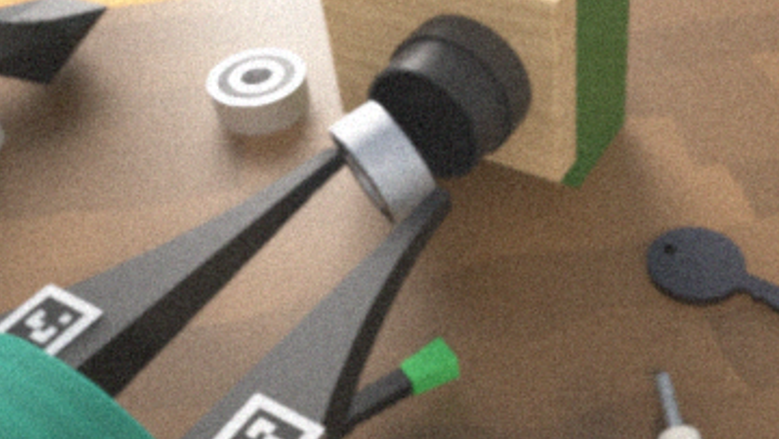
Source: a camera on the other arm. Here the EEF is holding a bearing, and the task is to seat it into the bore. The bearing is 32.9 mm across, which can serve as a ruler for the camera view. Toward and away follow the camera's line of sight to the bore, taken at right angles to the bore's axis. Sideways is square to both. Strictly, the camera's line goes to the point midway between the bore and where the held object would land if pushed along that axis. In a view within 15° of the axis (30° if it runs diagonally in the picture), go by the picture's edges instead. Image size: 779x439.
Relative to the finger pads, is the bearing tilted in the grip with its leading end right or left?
right

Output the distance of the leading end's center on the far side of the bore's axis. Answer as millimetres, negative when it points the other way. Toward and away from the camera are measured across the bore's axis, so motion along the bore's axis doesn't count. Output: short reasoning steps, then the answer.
Leading end at (404, 153), bore at (422, 126)
Gap along the axis ≈ 9.2 mm
Pushed straight in, it lands at (423, 134)
Its miss has a component of 5.1 px to the far side
Scale that way ≈ 2.33 px/mm
Offset = 5.1 / 2.33 = 2.2 mm
So: 2.2

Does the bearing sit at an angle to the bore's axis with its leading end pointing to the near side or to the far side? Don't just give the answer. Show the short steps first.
If it were straight, the bearing would be seen about 53° from end-on
It's seen about 81° from end-on
Its rear end leans 81 - 53 = 28° to the far side, so its leading end points to the near side
So: near side

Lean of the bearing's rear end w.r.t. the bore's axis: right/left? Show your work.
Leading end at (404, 153)
10 mm back along its center line: (373, 175)
If it were straight, that would be at (383, 176)
The difference has a component of 8.1 px left
At about 3.87 px/mm, that's 8.1 / 3.87 = 2.1 mm
Its rear end leans asin(2.1 / 10) = 12° that way, so its leading end points right
So: left

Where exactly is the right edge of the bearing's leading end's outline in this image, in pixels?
(440, 204)

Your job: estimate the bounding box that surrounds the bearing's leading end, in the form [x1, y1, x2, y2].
[368, 101, 441, 204]

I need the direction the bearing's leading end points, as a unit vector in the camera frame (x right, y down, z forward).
[0.79, -0.56, 0.25]

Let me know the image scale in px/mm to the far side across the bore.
2.3

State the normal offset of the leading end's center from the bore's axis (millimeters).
2.7
